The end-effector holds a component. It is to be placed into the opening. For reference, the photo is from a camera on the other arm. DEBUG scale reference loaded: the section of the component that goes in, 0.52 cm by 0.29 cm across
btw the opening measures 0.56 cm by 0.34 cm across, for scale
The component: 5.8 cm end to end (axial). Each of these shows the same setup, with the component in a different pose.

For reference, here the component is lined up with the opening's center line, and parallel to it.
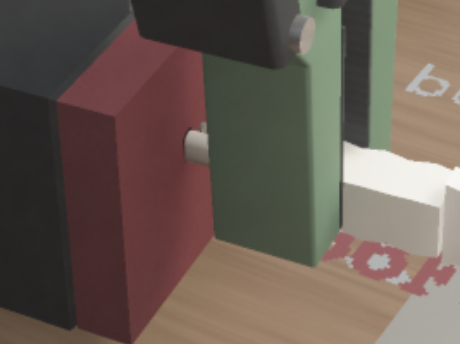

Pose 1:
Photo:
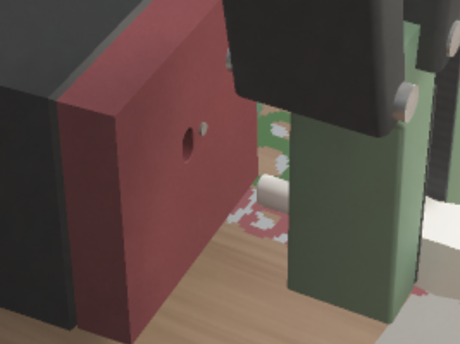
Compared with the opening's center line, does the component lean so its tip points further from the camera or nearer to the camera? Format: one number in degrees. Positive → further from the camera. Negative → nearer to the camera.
1

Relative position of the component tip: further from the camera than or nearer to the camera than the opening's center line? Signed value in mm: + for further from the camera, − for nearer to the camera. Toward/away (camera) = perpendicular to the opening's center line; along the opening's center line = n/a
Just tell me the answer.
3

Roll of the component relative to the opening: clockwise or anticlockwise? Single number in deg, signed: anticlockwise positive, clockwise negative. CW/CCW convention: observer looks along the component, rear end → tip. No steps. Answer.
0
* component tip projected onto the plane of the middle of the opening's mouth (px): x=189, y=169
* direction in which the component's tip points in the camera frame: [-0.85, -0.24, 0.47]

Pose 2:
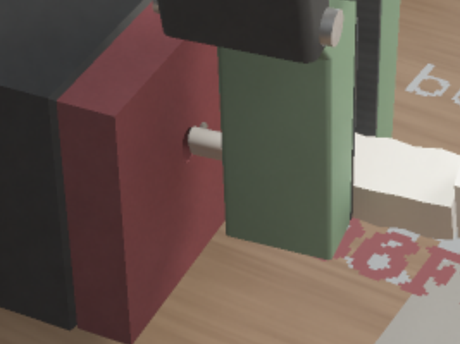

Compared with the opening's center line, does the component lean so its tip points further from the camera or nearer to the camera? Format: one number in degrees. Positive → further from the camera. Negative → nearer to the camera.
-4

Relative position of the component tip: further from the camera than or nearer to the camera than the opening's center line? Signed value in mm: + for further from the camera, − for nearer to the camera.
-1

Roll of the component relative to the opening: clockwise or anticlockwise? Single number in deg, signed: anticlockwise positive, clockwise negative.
20
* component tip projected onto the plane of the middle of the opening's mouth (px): x=187, y=138
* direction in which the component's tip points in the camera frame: [-0.91, -0.17, 0.37]

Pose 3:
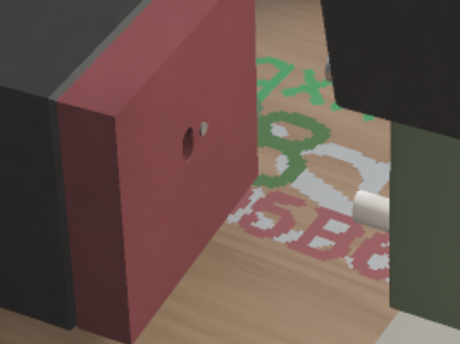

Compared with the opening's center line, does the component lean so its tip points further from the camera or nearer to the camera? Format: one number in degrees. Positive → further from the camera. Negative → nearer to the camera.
1

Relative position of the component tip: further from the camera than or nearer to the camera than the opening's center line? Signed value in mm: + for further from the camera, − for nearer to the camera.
2

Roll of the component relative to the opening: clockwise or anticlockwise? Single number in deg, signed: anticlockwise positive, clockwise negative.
0
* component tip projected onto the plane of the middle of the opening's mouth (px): x=190, y=160
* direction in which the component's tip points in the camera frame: [-0.86, -0.22, 0.46]

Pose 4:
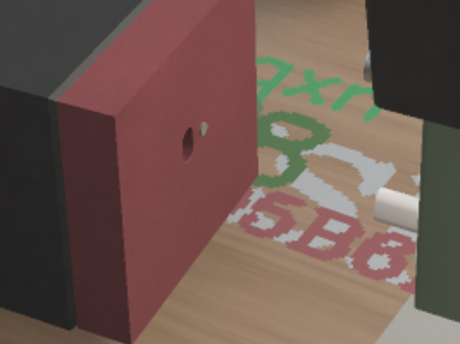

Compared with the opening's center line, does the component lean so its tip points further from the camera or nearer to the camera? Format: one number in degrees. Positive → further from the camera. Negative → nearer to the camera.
-1

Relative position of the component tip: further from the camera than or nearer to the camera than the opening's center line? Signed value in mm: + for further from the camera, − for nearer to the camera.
0

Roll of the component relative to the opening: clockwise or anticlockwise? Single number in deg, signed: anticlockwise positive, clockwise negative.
-6
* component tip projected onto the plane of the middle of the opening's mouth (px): x=187, y=152
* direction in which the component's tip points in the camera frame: [-0.88, -0.22, 0.43]

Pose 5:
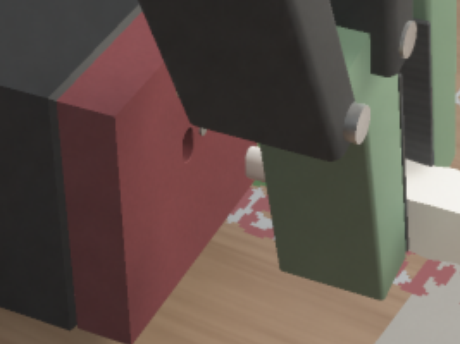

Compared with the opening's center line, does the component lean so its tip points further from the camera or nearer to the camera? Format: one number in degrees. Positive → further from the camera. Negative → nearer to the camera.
0

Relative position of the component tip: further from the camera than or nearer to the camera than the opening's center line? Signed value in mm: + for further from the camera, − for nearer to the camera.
0

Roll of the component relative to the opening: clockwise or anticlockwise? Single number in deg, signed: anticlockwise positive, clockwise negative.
0
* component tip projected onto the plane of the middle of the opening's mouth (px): x=188, y=145
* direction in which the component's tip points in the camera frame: [-0.88, -0.20, 0.44]

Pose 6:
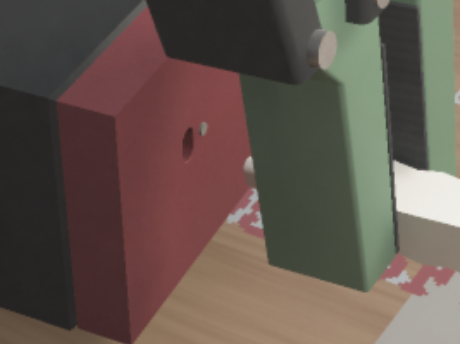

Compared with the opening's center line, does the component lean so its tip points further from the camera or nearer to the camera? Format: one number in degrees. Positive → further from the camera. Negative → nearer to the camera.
7

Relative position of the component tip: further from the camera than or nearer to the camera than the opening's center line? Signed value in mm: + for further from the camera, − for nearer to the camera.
3

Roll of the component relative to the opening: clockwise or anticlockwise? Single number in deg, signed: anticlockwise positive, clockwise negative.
8
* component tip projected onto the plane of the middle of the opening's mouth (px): x=192, y=155
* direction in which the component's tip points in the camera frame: [-0.82, -0.17, 0.55]

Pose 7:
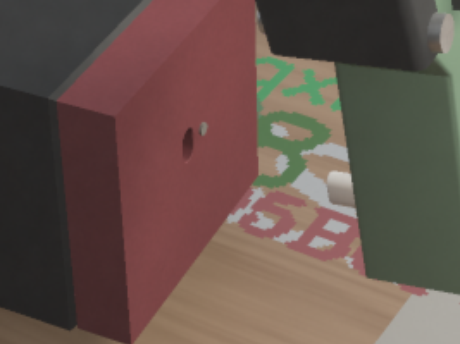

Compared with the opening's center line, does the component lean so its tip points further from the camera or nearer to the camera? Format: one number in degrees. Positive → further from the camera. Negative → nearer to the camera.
7

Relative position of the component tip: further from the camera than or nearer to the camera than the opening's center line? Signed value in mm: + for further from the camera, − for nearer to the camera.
2

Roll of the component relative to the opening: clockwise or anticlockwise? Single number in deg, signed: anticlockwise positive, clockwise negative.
0
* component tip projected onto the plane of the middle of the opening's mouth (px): x=191, y=149
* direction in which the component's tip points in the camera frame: [-0.84, -0.09, 0.54]
